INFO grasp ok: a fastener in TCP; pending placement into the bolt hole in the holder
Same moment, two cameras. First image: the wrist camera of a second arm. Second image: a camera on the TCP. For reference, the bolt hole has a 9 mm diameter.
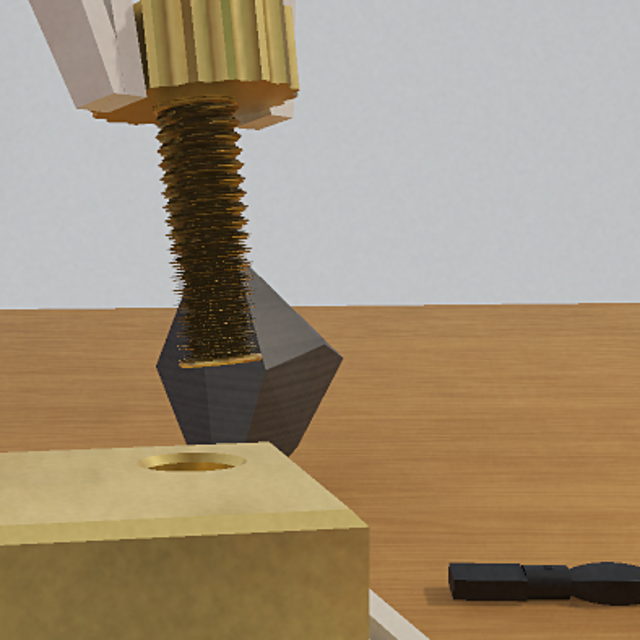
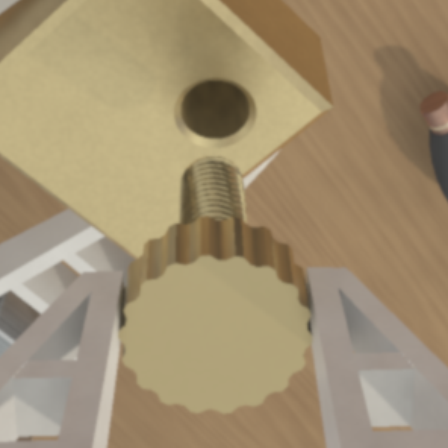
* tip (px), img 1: [221, 364]
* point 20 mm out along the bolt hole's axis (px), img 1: [187, 250]
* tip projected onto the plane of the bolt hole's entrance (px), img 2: [211, 140]
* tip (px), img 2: [212, 182]
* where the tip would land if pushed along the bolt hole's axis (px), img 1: [222, 466]
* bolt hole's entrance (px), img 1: [191, 461]
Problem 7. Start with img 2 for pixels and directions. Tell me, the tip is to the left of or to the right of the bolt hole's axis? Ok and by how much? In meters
0.0006 m left
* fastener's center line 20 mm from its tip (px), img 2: [214, 274]
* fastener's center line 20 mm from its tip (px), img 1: [199, 145]
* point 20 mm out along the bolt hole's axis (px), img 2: [217, 206]
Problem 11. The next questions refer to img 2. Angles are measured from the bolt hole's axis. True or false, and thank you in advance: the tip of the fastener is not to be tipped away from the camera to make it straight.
True
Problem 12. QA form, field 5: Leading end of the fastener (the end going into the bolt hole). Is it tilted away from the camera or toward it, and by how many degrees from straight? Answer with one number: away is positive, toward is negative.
6.1°
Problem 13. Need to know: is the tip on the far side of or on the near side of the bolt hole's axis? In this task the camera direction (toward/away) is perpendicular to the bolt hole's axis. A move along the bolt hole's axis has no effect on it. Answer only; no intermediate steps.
far side
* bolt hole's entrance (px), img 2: [215, 113]
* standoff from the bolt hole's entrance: 0.0096 m
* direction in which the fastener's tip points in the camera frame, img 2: [-0.08, -0.43, 0.90]
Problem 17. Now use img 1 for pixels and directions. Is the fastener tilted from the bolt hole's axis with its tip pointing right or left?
right
